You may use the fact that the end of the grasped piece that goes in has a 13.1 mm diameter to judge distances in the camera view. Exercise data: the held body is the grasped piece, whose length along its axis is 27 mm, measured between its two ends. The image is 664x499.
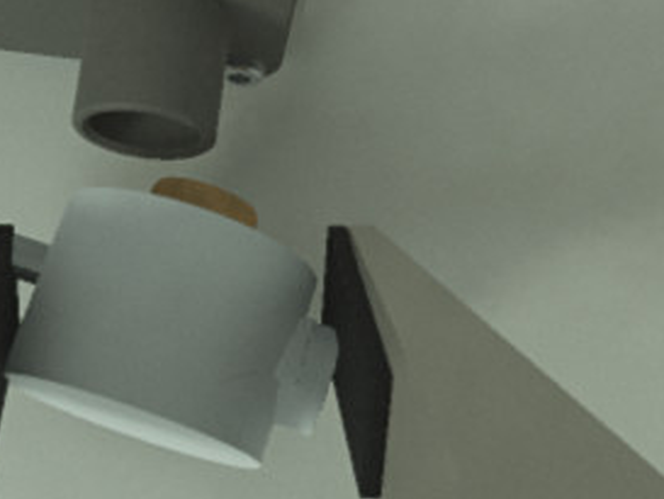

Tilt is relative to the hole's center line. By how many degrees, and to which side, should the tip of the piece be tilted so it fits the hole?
11.1° to the left
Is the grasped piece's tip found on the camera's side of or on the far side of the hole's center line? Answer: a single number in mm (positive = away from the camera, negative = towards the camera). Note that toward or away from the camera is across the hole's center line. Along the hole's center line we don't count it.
-0.4
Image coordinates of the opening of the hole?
(143, 135)
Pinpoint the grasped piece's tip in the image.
(206, 200)
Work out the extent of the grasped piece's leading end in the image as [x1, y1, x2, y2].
[157, 177, 256, 222]
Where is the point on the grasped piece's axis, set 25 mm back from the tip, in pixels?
(136, 402)
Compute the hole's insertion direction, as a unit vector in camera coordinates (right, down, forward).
[0.13, -0.95, 0.28]
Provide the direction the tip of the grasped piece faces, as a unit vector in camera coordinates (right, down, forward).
[0.32, -0.91, 0.27]
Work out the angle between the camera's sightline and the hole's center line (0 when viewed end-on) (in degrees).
69.7°
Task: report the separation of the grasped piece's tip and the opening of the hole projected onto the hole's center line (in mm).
7.1 mm
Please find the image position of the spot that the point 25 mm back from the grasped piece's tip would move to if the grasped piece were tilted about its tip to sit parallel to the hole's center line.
(178, 412)
